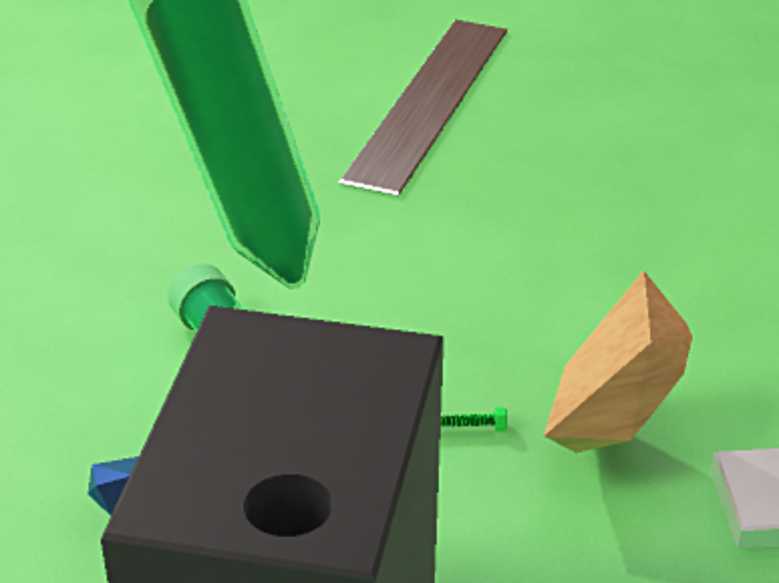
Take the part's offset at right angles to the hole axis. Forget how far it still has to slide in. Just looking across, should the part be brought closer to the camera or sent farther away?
farther away
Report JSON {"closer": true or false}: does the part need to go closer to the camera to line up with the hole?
{"closer": false}
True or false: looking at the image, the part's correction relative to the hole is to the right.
False
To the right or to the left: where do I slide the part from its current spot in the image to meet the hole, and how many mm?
To the left, 2.4 mm
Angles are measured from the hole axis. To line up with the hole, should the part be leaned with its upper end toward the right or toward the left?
Its upper end should be leaned toward the right.
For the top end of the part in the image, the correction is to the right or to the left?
right
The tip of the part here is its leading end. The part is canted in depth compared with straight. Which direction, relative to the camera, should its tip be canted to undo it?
Toward the camera
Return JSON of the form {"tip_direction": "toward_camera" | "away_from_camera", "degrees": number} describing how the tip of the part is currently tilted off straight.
{"tip_direction": "away_from_camera", "degrees": 11}
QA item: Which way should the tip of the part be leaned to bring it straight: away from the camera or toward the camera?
The tip should be leaned 11° toward the camera.
